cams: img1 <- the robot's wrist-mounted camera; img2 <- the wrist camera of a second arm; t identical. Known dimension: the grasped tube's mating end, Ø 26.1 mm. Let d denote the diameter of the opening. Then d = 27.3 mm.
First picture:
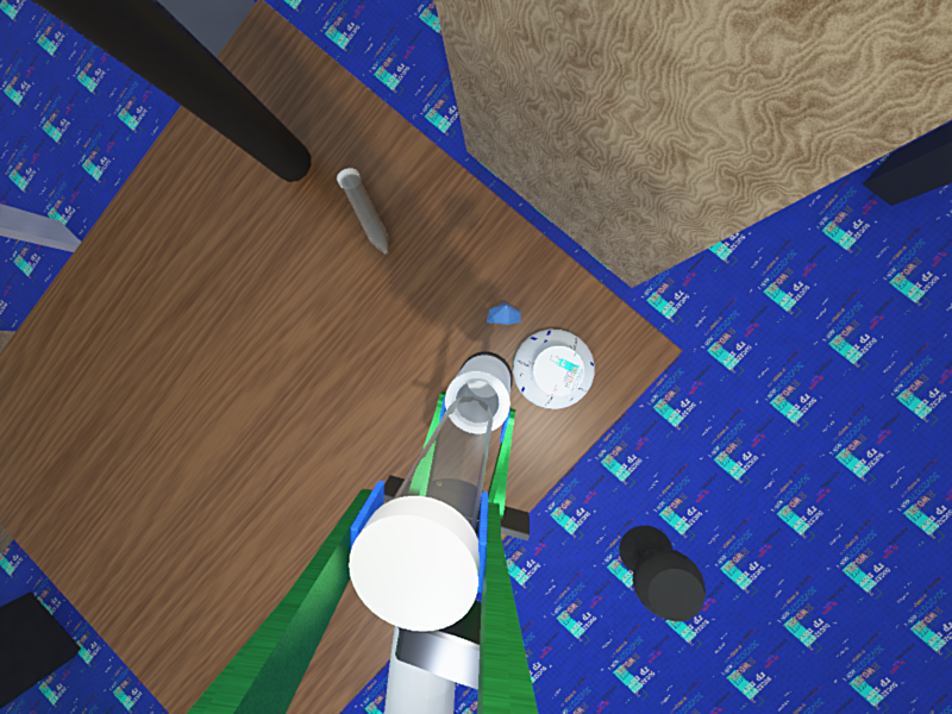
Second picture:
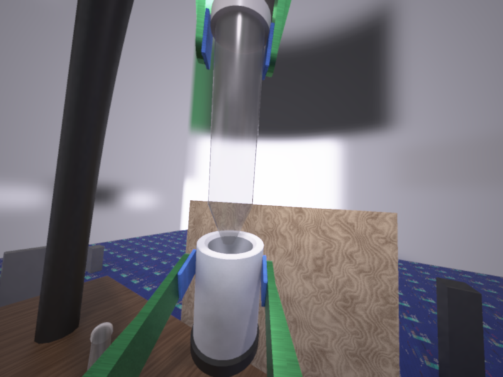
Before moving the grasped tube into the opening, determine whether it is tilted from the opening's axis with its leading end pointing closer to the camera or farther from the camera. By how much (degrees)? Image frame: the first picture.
0°
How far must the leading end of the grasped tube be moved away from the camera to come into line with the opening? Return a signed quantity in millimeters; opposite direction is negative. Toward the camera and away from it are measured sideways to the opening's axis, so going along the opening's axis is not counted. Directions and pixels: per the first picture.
-2.0
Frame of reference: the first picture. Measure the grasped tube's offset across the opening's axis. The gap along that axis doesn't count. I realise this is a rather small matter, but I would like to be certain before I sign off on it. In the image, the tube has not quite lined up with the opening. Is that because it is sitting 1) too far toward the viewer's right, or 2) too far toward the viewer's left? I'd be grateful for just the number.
2
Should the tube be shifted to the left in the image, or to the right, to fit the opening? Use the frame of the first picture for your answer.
It should be shifted to the right.
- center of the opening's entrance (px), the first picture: (476, 403)
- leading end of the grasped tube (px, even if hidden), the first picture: (474, 405)
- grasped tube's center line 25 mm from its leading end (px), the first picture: (468, 420)
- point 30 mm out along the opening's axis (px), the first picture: (470, 421)
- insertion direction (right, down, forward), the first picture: [0.12, -0.17, 0.98]
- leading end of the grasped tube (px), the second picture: (228, 242)
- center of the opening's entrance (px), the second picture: (231, 241)
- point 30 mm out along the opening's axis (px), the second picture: (233, 192)
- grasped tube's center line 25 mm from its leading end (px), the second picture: (230, 201)
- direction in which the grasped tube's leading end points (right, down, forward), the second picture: [-0.07, 0.99, 0.09]
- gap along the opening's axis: 0.1 mm
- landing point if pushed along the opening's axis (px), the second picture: (228, 242)
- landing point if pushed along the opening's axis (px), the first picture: (474, 405)
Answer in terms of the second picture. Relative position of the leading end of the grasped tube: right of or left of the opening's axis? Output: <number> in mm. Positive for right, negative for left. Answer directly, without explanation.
-1.5
